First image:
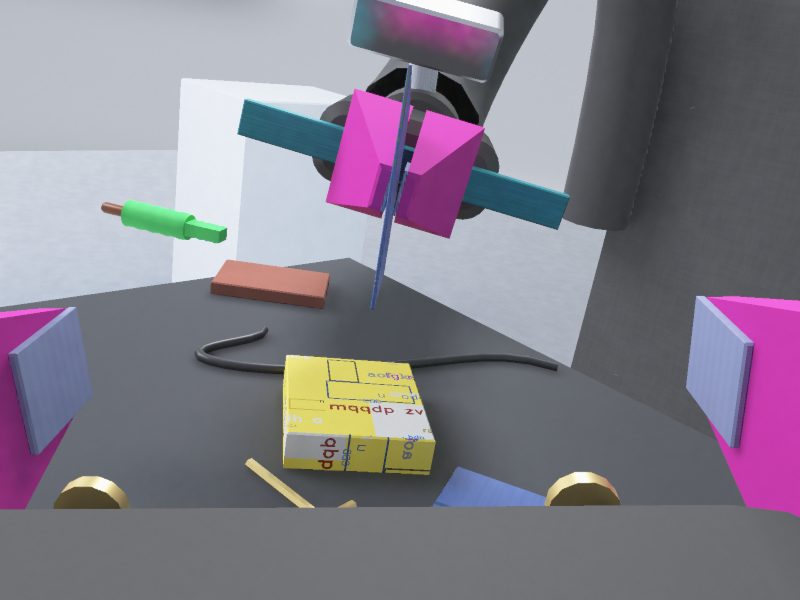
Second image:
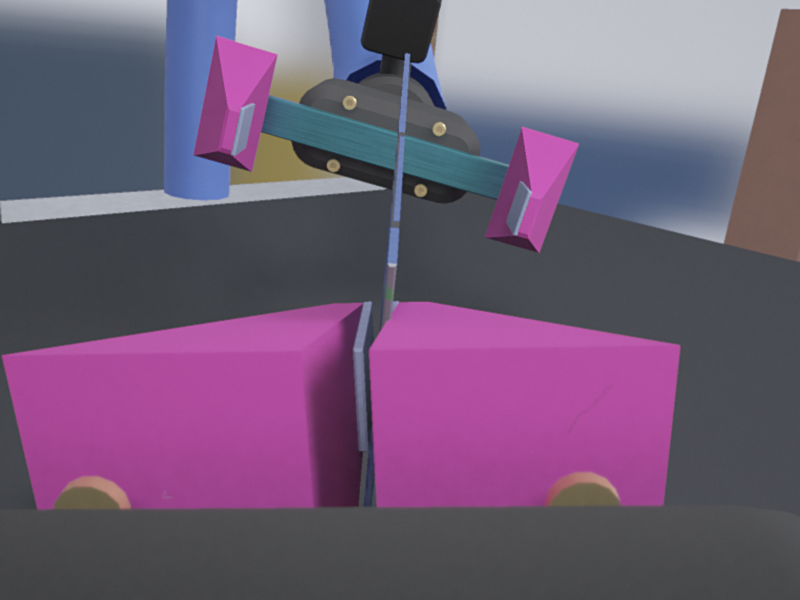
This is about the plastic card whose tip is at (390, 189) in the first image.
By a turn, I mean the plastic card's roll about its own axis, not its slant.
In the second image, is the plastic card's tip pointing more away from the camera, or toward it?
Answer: away
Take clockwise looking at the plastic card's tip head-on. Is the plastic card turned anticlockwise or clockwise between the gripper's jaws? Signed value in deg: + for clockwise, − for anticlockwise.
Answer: -7
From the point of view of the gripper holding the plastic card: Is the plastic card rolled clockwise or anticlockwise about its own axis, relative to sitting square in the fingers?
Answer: clockwise
